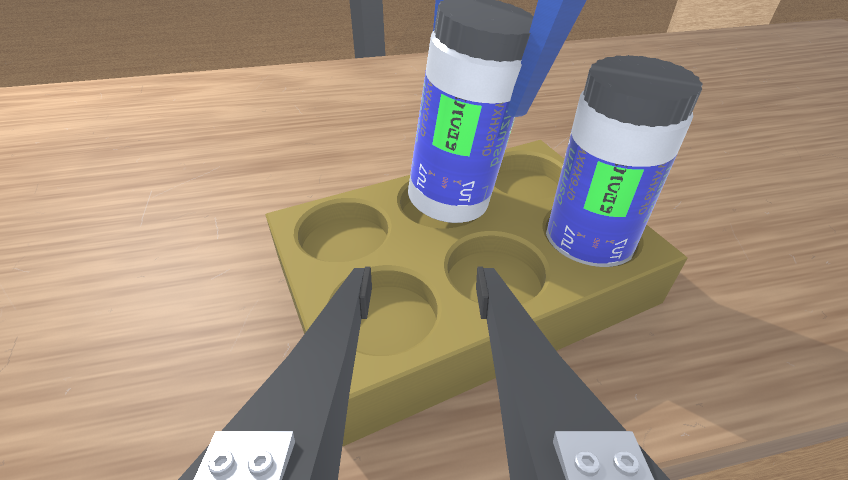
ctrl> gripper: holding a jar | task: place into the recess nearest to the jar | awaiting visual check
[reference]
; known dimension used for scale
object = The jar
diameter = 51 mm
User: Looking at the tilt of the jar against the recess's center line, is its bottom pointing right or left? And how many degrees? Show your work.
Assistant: Bottom at [447, 197]
50 mm back along its center line: [463, 127]
If it were straight, that would be at [451, 126]
The difference has a component of 12.4 px right
At about 1.8 px/mm, that's 12.4 / 1.8 = 6.9 mm
Its top leans asin(6.9 / 50) = 8° that way, so its bottom points left
Answer: left, 8°
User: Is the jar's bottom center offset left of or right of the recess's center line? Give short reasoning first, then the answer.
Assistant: Bottom at [447, 197], recess at [441, 198]
Gap along the axis ≈ 3.7 mm
Pushed straight in, it lands at [447, 202]
Its miss has a component of 6.0 px right
Scale that way ≈ 1.57 px/mm
Offset = 6.0 / 1.57 = 3.8 mm
Answer: right
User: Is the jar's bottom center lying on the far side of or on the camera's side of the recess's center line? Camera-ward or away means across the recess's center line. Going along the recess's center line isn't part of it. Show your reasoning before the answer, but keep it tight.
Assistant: Bottom at [447, 197], recess at [441, 198]
Gap along the axis ≈ 3.7 mm
Pushed straight in, it lands at [447, 202]
Its miss has a component of 3.5 px towards the camera
Scale that way ≈ 0.97 px/mm
Offset = 3.5 / 0.97 = 3.6 mm
Answer: camera's side
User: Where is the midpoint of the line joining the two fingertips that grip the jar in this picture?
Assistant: [474, 95]
